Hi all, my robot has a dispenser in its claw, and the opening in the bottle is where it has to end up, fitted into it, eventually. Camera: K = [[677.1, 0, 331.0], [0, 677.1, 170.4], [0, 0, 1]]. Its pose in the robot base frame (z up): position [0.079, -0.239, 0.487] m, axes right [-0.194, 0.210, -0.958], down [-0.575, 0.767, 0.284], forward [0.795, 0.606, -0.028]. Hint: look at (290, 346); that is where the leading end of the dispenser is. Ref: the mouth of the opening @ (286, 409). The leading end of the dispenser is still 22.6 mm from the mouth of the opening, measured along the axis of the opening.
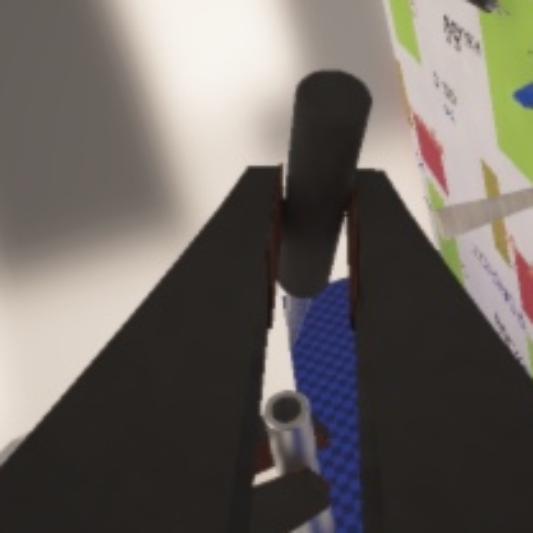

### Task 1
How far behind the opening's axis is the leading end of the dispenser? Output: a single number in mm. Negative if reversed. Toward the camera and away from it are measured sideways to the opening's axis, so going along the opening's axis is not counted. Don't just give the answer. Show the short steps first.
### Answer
Tip at (290, 346), opening at (286, 409)
Gap along the axis ≈ 22.6 mm
Pushed straight in, it lands at (299, 398)
Its miss has a component of 8.1 px away from the viewer
Scale that way ≈ 3.05 px/mm
Offset = 8.1 / 3.05 = 2.7 mm
=> +2.7

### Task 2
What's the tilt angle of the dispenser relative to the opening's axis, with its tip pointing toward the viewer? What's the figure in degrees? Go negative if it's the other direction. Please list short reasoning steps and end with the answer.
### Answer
Tip at (290, 346)
50 mm back along its center line: (307, 248)
If it were straight, that would be at (265, 200)
The difference has a component of 45.7 px toward the viewer
At about 3.06 px/mm, that's 45.7 / 3.06 = 14.9 mm
Its tail end leans asin(14.9 / 50) = 17° that way, so its tip points away from the viewer
=> -17

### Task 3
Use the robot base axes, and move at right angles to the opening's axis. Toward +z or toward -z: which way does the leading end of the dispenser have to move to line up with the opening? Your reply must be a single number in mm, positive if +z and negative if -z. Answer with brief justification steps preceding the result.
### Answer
Move to the right ≈ -4.2 mm, along [0.01, 0.14, -0.99]
Move away from the viewer ≈ -2.7 mm, along [1.00, 0.00, 0.01]
z: -4.2 × -0.99 + -2.7 × 0.01 = 4.1 mm
=> +4.1

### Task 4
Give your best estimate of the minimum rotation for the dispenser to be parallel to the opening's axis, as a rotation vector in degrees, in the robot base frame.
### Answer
[-8, -2, 17]

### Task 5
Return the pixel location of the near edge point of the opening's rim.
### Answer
(288, 422)

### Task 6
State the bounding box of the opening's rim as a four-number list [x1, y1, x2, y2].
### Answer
[271, 396, 301, 423]

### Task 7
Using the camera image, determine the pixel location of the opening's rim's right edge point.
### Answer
(301, 405)

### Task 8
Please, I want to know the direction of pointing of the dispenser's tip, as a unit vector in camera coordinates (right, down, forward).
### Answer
[-0.12, 0.61, 0.79]
